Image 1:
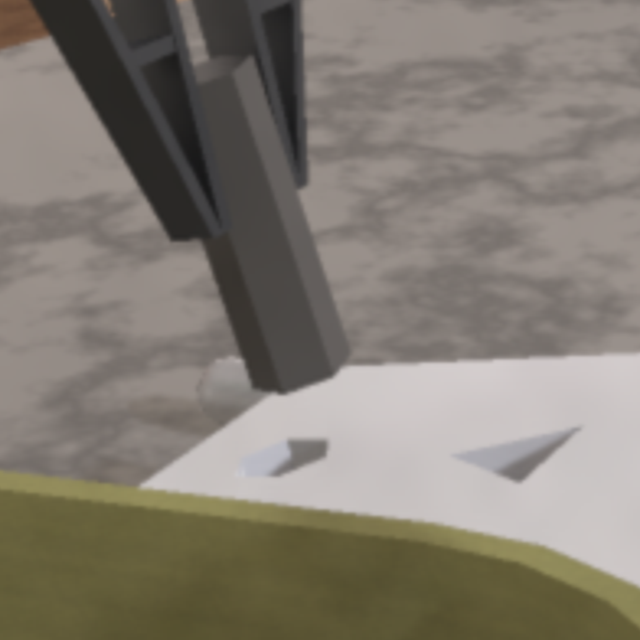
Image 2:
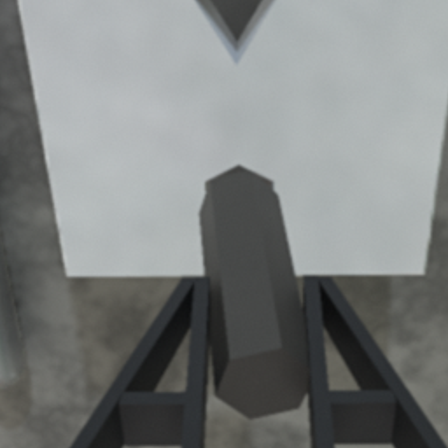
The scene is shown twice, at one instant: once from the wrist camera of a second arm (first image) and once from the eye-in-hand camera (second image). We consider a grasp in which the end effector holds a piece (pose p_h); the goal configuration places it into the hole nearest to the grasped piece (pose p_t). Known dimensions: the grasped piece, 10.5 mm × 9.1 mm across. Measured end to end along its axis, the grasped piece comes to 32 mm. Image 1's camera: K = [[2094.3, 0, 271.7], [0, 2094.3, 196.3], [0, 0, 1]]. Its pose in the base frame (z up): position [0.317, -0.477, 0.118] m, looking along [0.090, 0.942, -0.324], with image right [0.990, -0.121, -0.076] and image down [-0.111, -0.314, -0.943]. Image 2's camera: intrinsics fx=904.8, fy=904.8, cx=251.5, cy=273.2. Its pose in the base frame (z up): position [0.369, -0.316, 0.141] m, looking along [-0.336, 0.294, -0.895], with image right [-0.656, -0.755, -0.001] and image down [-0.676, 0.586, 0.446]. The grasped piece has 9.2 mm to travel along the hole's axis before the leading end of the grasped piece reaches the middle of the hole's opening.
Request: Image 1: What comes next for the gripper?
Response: Tilt the piece's rear end 4° right and 4° away from the camera, pivoting on its tip. Twist it 18° counterclockwise, as seen from its rear end. Move the piece 4 mm left and 3 mm away from the camera. Then guide it straight in.
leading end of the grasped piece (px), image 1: (302, 371)
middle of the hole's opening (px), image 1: (282, 457)
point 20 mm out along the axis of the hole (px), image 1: (232, 273)
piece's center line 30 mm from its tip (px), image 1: (207, 92)
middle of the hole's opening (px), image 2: (239, 198)
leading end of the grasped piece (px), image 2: (238, 203)
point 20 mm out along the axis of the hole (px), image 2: (237, 290)
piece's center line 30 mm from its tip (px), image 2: (263, 370)
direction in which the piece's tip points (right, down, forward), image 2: [-0.10, -0.63, 0.77]
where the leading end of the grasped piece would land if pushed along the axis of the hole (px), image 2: (239, 165)
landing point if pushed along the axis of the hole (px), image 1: (325, 457)
